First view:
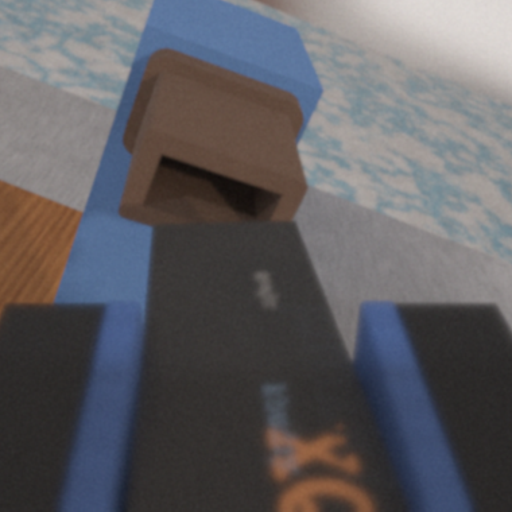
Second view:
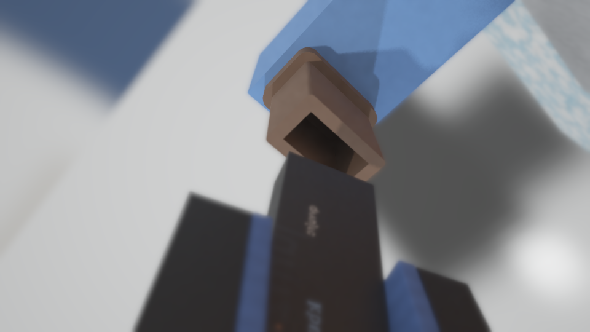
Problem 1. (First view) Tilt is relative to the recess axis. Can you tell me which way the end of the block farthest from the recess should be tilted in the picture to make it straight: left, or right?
Left

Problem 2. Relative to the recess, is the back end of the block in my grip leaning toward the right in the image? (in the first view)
Yes

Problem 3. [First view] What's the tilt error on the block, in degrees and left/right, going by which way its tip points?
3° left

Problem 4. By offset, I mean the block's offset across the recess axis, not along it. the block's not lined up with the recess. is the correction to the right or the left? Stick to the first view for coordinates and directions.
to the left

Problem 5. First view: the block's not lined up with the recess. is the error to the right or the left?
to the right

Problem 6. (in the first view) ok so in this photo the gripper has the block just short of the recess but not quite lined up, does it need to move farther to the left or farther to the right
farther to the left

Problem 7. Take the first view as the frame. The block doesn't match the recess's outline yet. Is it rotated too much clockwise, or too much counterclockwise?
It's rotated too much counterclockwise.

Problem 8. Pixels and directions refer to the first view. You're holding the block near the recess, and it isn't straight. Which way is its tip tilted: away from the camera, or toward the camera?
away

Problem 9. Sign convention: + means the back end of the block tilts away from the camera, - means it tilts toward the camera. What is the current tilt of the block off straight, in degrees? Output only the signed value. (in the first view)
-6
